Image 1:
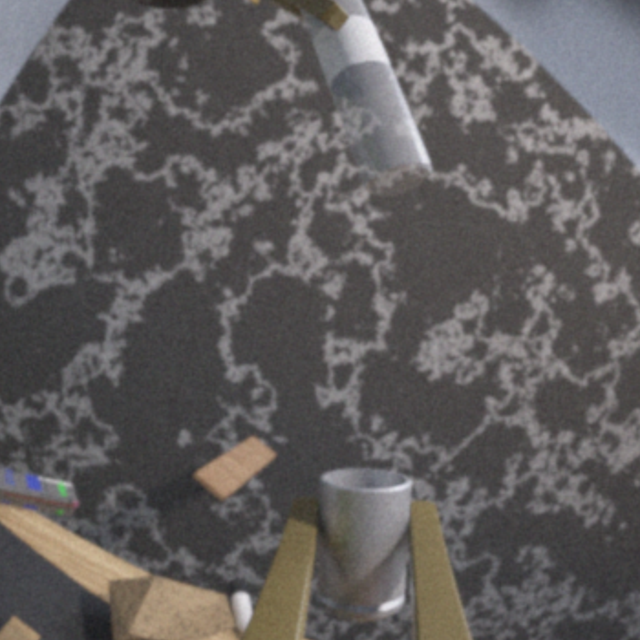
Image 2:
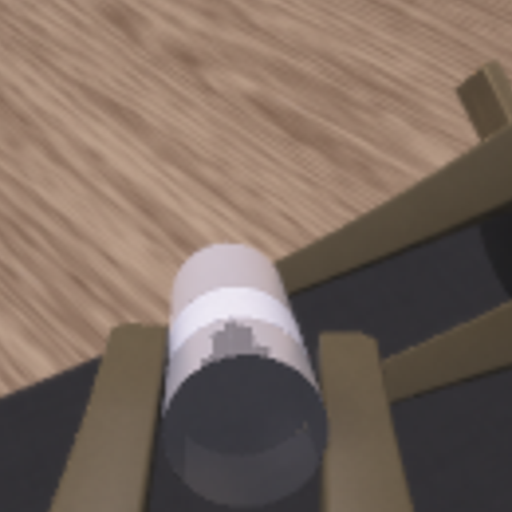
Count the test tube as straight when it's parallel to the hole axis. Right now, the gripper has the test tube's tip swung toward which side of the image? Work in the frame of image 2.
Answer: Left
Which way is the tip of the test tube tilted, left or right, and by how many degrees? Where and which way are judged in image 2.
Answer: Left, 2 degrees
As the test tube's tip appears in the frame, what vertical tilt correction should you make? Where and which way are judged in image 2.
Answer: Tip tilted down
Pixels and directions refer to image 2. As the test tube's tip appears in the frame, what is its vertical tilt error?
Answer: Tip tilted up
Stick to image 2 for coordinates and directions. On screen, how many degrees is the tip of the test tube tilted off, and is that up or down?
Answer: 20°, up
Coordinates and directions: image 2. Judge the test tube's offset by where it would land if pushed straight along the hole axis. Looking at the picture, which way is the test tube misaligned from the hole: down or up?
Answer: Up
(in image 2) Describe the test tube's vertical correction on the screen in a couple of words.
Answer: Move it down
